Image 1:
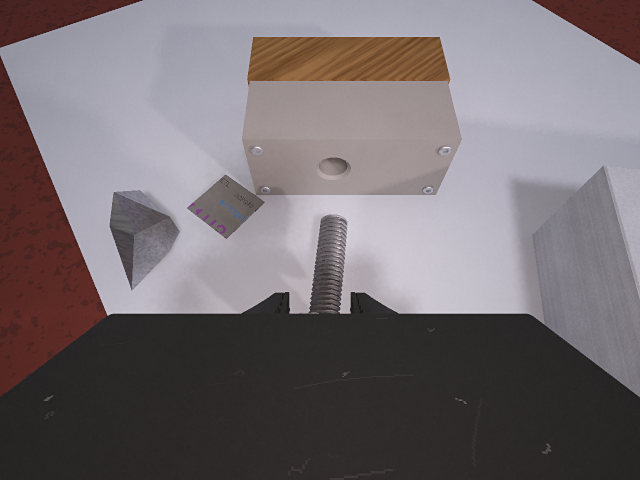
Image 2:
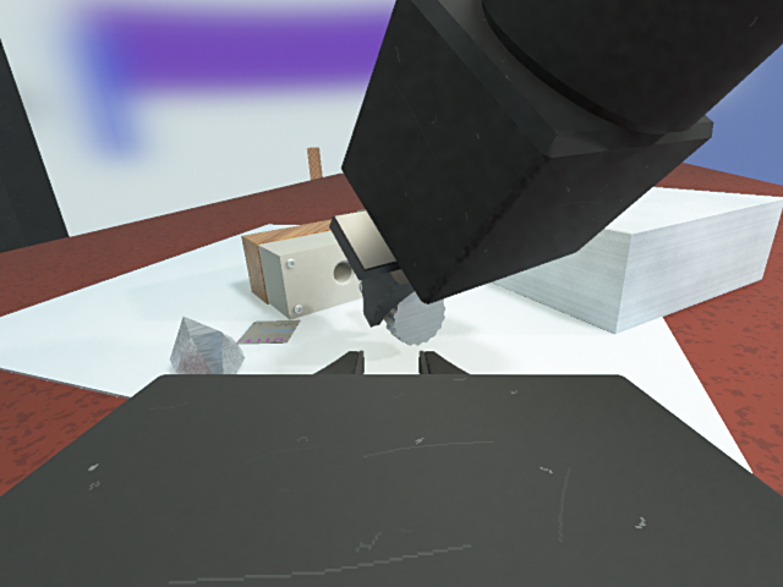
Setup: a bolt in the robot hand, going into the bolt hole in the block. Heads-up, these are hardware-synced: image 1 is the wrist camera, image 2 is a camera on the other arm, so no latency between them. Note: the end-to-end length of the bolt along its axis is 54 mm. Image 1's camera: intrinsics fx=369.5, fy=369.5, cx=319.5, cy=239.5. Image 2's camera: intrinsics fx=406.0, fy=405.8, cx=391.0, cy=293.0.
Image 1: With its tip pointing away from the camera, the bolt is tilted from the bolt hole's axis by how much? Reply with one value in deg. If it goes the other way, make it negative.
+1
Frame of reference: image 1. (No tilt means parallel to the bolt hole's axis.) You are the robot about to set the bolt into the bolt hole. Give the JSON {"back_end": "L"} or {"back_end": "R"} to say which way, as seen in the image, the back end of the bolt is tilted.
{"back_end": "L"}
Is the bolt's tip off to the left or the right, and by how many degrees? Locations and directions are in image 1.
The right, 6°
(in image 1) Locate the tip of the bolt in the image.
(334, 221)
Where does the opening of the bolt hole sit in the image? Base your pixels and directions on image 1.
(333, 169)
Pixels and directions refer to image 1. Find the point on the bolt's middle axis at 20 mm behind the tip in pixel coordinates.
(329, 263)
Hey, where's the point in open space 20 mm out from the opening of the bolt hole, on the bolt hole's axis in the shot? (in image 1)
(334, 205)
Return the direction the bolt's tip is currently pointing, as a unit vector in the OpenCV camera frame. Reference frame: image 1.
[0.11, -0.87, 0.48]
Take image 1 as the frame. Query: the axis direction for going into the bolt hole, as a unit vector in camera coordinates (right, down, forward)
[0.00, -0.88, 0.48]
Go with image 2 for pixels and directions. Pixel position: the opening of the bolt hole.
(343, 272)
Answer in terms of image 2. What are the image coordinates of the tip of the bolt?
(367, 285)
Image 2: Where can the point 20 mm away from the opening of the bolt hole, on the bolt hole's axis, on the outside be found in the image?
(360, 280)
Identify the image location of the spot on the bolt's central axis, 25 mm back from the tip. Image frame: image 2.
(389, 298)
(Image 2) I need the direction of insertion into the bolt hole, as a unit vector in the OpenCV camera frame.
[-0.58, -0.26, 0.77]
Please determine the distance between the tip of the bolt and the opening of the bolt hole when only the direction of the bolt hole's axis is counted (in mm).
27
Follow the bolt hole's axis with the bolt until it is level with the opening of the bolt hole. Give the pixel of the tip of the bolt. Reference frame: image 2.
(344, 274)
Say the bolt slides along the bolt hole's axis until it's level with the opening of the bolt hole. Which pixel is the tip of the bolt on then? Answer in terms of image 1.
(333, 170)
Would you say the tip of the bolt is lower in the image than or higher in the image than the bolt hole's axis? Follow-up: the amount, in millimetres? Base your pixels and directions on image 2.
1 mm lower
